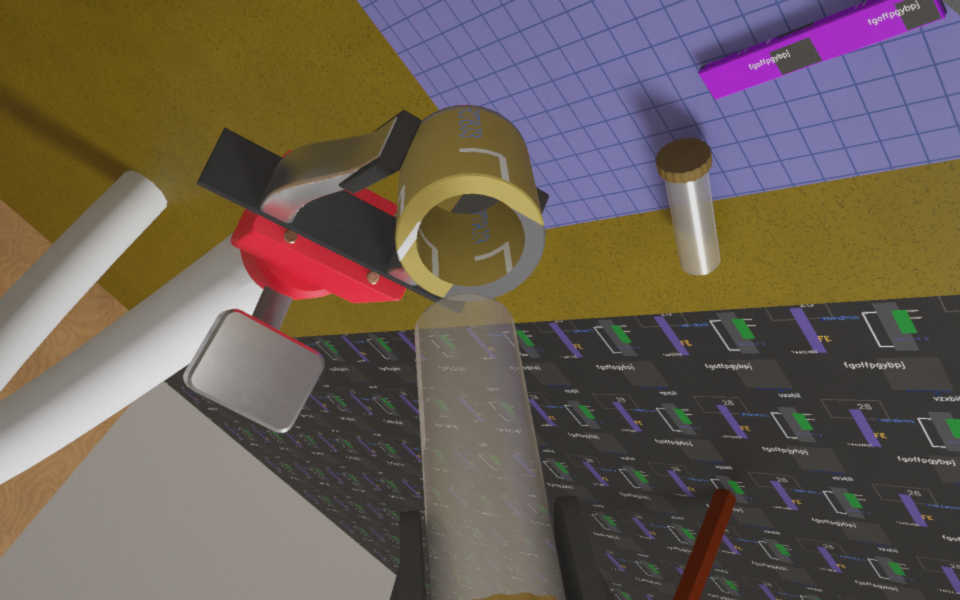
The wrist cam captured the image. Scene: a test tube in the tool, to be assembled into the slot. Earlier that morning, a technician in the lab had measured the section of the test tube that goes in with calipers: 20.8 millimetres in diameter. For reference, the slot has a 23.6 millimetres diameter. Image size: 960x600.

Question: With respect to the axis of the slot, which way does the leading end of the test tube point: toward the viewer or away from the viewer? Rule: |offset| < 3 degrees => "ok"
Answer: toward

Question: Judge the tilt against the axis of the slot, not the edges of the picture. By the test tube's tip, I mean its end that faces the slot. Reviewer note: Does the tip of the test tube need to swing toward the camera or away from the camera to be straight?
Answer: The tip needs to swing 5.8° away from the camera.

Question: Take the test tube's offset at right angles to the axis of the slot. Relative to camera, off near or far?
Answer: Far

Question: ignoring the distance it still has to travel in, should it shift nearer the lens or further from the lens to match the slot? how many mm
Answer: nearer the lens, 10.8 mm

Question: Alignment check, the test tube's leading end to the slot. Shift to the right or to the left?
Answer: right

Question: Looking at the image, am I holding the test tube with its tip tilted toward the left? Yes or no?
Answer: Yes

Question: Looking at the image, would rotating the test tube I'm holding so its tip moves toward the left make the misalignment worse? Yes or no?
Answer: Yes

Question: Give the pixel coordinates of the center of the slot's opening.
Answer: (470, 241)

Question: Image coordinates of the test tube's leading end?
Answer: (464, 328)

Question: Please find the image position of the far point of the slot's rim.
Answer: (473, 286)

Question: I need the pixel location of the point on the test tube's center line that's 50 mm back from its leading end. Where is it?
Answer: (490, 537)

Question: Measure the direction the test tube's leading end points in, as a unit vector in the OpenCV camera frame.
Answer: [-0.10, -0.67, 0.74]

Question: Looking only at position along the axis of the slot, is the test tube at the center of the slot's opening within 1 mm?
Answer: no

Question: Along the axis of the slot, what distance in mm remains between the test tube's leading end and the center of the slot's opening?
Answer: 16.5 mm

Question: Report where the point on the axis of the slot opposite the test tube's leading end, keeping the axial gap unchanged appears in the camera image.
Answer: (474, 285)

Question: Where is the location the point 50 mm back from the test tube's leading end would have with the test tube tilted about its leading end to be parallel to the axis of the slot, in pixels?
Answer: (475, 519)

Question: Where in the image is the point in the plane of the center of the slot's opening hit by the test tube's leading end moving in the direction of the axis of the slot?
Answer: (461, 283)
